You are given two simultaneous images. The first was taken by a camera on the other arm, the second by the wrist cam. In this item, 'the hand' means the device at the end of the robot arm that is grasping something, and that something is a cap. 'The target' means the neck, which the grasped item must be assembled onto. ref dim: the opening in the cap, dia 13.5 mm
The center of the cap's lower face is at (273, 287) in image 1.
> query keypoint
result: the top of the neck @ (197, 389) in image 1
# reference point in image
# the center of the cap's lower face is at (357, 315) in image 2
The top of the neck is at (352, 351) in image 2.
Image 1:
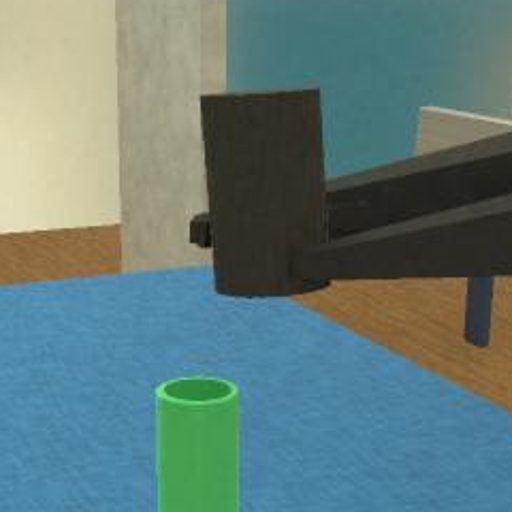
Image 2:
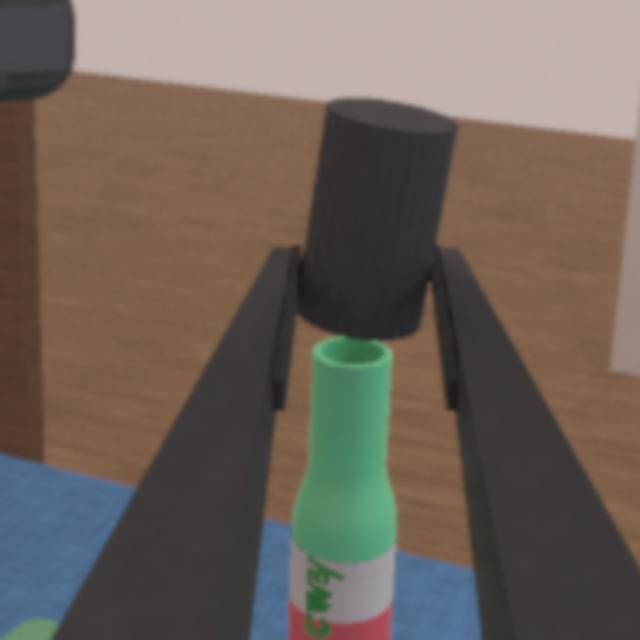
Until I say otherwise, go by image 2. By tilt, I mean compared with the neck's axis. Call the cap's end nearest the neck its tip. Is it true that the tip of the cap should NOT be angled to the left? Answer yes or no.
yes

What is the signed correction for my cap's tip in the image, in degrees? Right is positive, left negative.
6.5°

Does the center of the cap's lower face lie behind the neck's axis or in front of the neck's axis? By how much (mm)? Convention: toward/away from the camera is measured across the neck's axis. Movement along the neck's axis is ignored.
In front, 17.1 mm

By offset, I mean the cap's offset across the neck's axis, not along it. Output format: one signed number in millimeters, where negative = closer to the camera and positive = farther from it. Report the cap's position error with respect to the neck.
-17.1
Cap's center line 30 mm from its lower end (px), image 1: (260, 93)
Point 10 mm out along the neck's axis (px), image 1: (197, 326)
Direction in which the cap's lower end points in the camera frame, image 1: [0.06, 0.96, 0.27]
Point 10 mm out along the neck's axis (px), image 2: (355, 293)
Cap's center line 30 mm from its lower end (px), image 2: (392, 116)
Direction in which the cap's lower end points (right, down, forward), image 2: [-0.16, 0.95, 0.28]
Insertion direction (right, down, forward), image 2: [-0.05, 0.96, 0.28]
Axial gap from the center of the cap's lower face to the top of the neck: 13.0 mm
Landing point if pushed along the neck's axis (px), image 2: (353, 397)
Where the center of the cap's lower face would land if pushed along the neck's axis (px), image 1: (271, 364)
